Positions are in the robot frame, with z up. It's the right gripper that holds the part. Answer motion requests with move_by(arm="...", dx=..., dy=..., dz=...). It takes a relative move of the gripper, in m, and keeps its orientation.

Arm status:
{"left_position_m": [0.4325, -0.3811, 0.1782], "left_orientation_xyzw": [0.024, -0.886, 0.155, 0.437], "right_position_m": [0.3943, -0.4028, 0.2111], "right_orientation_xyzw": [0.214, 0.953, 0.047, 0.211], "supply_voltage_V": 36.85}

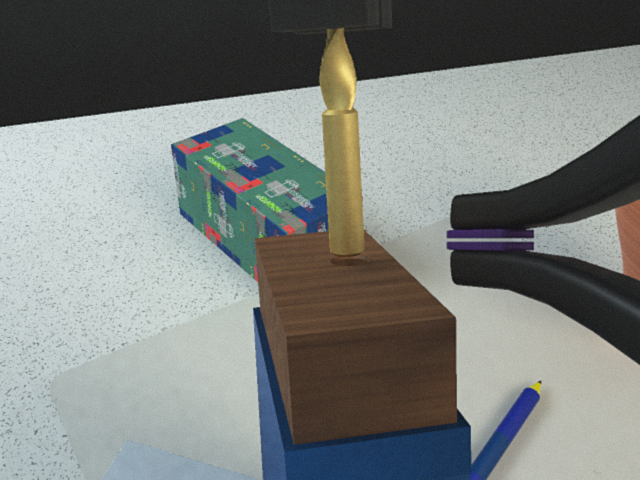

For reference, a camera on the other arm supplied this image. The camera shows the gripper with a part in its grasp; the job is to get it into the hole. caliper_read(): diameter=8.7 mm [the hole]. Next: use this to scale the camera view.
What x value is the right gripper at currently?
0.3943
